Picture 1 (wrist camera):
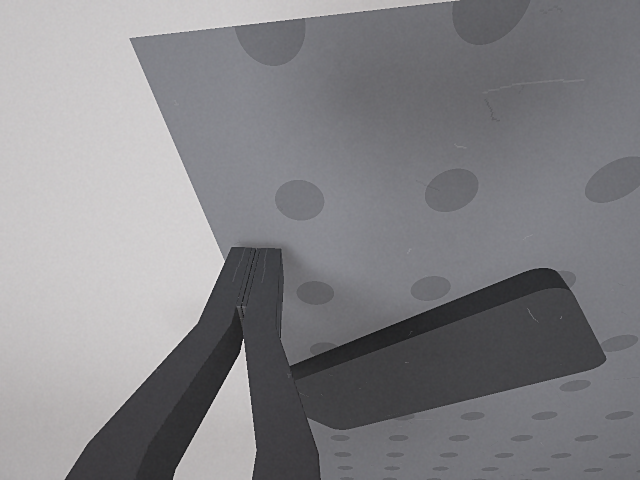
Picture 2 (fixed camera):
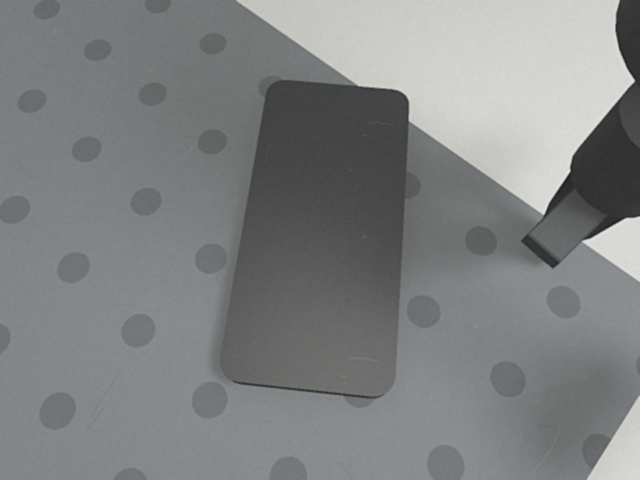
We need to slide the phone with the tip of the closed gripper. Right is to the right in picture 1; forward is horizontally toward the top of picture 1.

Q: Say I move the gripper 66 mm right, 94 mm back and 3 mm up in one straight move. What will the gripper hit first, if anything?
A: The phone

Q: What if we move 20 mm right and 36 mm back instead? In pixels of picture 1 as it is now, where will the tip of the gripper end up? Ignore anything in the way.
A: [317, 324]

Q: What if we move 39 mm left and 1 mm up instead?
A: [143, 264]
